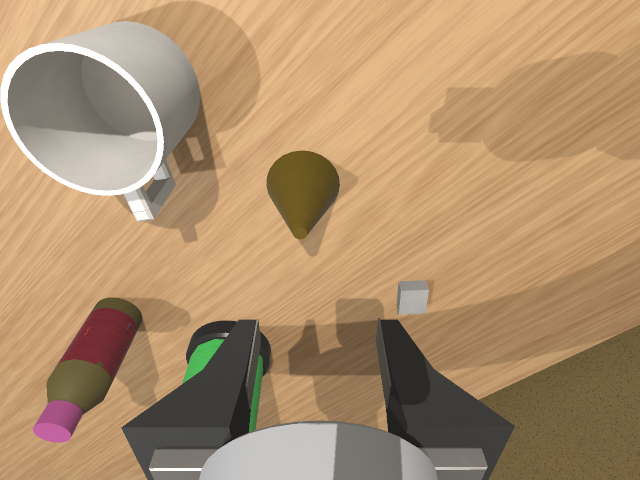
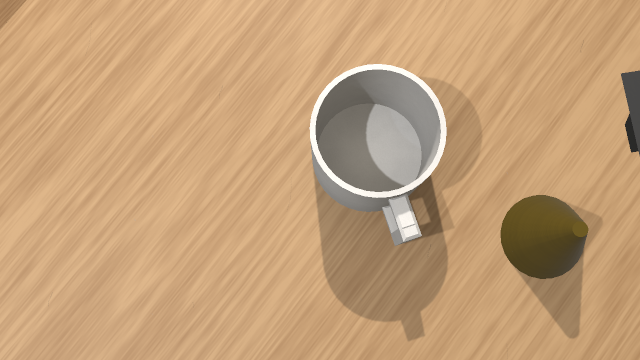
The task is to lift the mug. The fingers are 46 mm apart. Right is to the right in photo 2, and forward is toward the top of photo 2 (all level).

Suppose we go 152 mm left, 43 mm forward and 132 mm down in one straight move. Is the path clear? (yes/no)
no
